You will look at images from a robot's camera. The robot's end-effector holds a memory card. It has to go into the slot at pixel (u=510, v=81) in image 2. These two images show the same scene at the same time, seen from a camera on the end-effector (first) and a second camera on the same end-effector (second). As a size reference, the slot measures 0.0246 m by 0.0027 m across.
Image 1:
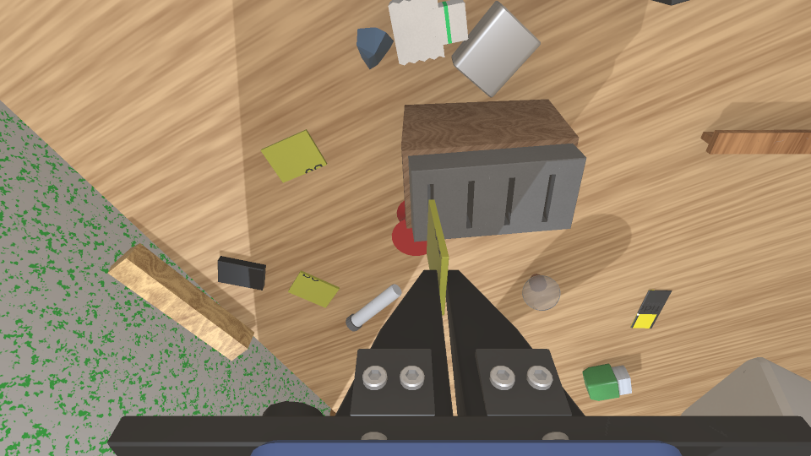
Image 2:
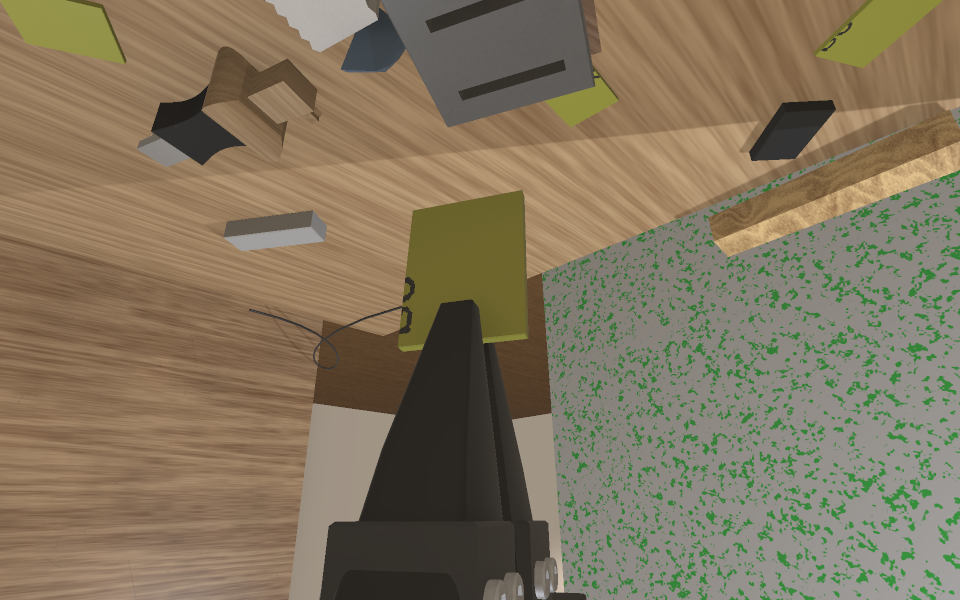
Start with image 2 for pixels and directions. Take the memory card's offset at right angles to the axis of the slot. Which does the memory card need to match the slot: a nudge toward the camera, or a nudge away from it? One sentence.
It needs a nudge toward the camera.
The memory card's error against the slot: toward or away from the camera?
Away
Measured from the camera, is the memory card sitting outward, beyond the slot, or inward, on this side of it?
Outward
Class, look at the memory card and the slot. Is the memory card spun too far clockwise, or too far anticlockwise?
clockwise
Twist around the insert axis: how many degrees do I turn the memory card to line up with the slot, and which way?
3°, counterclockwise
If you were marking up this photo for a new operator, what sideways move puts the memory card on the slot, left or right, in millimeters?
Right, 9 mm
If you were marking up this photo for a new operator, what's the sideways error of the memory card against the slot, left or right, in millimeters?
Left, 9 mm
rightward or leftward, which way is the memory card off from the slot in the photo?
leftward
